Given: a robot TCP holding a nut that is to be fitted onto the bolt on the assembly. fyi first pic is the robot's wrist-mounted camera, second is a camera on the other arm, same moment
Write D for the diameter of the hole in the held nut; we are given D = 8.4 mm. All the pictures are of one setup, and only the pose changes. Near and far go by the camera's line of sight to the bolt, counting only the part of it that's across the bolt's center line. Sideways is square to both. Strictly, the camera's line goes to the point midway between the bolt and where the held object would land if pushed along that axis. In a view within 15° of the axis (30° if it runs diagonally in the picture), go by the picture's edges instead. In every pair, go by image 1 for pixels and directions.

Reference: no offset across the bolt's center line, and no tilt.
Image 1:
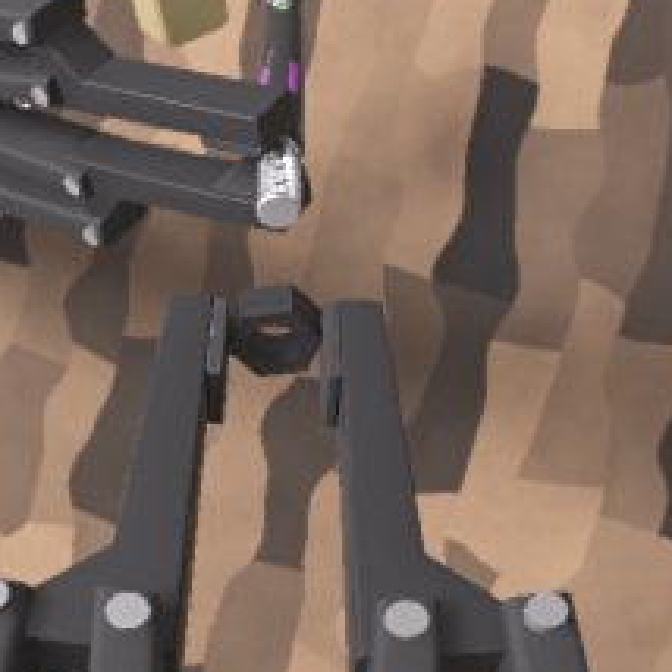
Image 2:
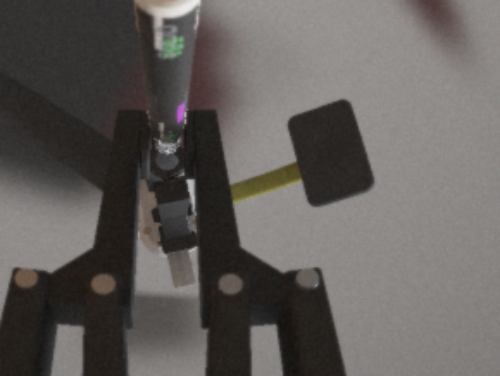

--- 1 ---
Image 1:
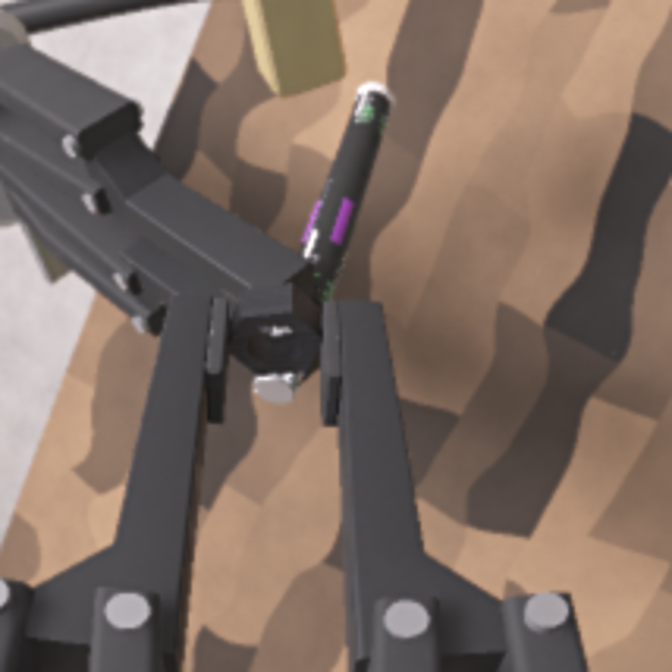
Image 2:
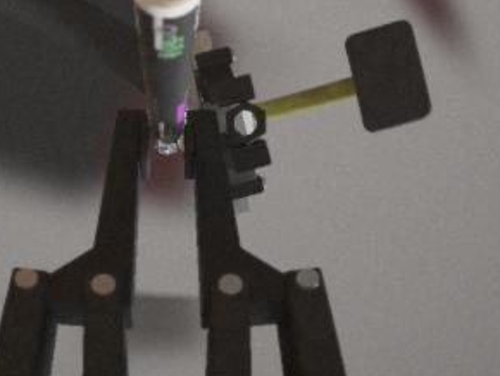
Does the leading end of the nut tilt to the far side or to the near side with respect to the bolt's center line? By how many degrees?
Far side, 8.3 degrees
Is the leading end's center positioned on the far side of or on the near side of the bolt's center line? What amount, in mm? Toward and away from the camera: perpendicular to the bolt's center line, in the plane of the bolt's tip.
Near side, 26 mm
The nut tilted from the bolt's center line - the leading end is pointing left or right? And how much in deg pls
Left, 13.0 degrees
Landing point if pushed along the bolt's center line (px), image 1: (284, 292)

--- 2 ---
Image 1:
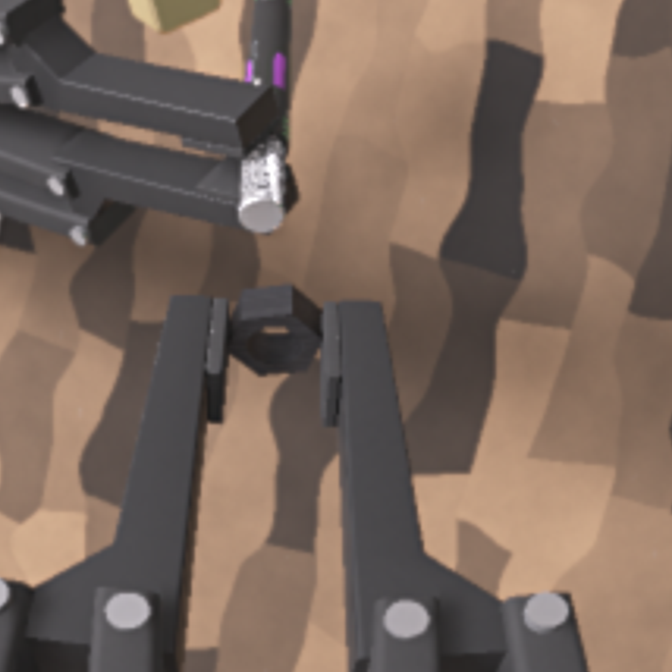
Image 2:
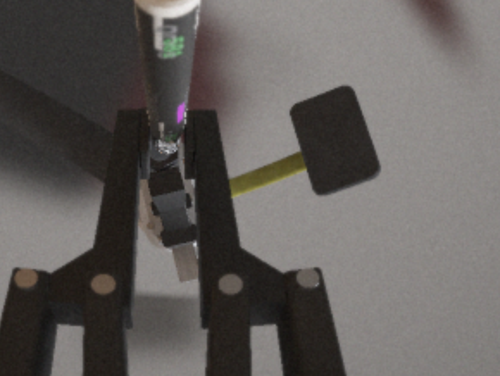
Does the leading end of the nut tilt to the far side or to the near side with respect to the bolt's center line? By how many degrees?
0.0 degrees
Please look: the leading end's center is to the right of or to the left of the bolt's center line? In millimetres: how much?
Right, 3 mm
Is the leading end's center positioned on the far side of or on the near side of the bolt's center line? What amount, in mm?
Far side, 2 mm
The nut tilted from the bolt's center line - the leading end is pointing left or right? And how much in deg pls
0.0 degrees
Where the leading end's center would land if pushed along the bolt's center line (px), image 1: (278, 225)

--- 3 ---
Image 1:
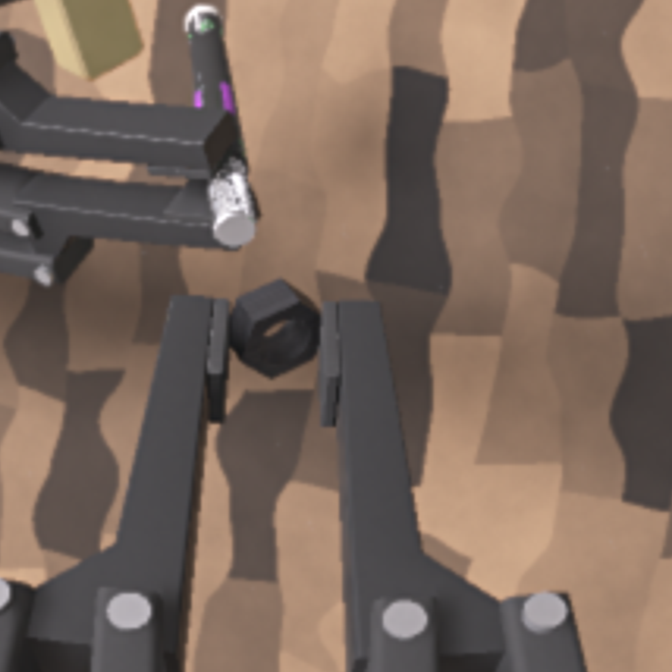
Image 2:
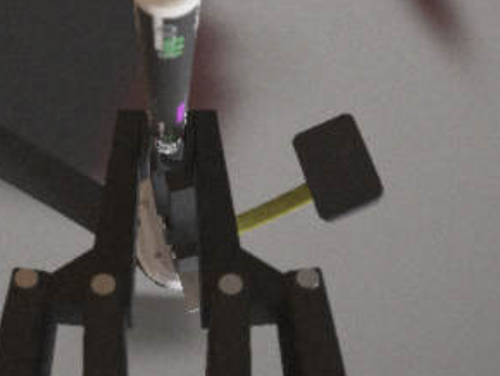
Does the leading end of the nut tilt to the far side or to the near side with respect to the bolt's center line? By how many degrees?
Far side, 0.3 degrees
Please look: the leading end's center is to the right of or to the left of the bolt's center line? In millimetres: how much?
Right, 3 mm
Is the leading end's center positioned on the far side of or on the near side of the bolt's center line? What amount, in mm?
Near side, 4 mm
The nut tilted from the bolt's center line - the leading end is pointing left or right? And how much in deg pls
Left, 17.6 degrees
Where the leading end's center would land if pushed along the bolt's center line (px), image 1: (246, 209)

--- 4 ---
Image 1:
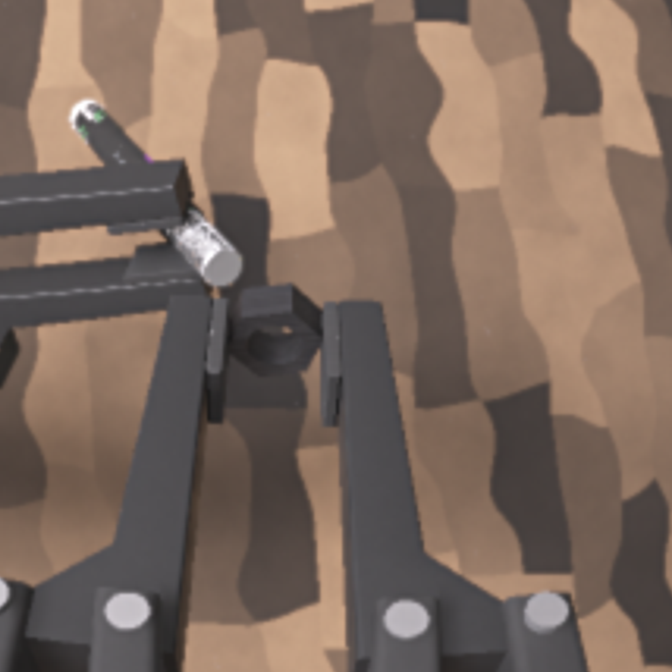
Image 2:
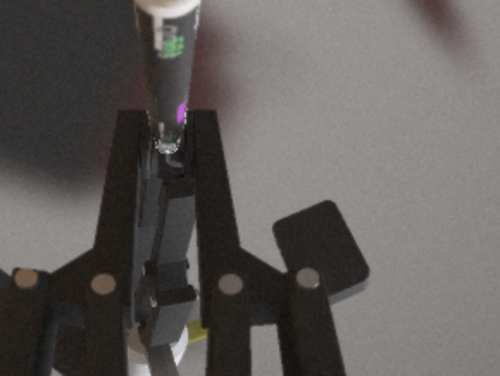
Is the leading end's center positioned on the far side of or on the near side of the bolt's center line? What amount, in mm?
Near side, 3 mm
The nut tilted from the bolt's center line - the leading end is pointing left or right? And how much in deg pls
Right, 29.1 degrees
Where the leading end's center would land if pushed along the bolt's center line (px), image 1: (216, 252)

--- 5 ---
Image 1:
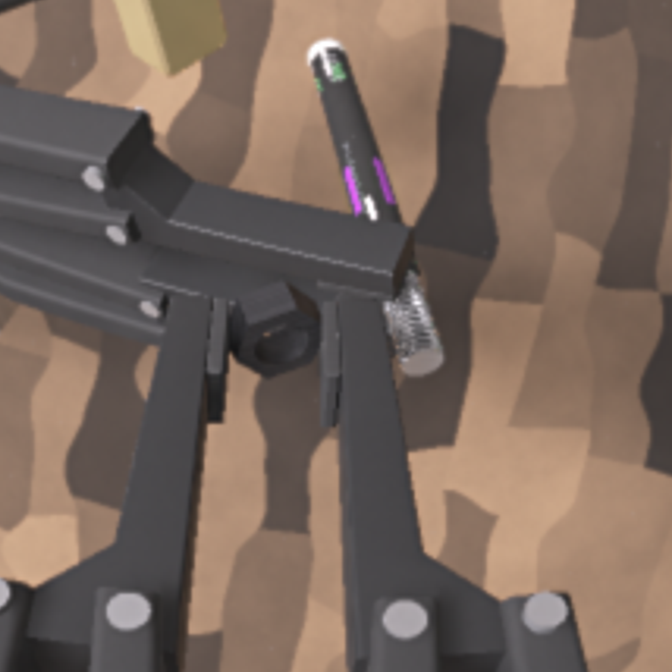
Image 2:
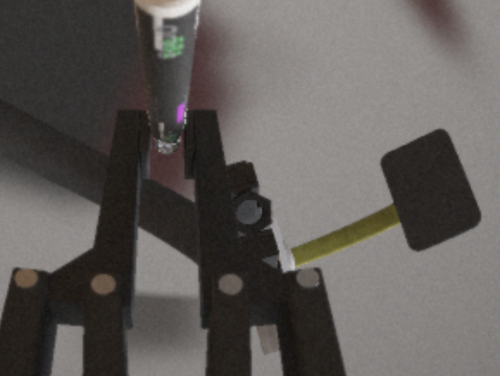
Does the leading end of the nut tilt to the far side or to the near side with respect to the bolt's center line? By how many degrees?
Far side, 4.6 degrees
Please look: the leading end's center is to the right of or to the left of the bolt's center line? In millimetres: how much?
Left, 23 mm
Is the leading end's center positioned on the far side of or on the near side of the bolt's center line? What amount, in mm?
Near side, 25 mm
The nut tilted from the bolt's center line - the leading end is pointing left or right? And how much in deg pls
Left, 10.2 degrees
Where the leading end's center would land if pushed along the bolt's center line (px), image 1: (267, 308)
